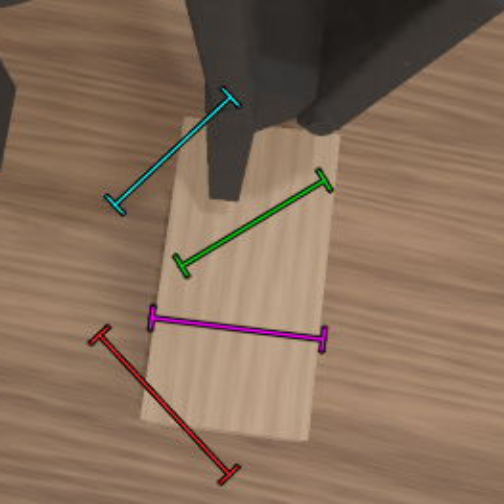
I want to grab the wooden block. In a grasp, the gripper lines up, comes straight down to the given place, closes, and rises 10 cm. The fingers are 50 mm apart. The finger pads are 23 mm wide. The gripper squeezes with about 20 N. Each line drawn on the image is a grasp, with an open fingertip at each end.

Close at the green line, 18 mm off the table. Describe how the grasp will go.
A finger hits the wooden block on the way in.
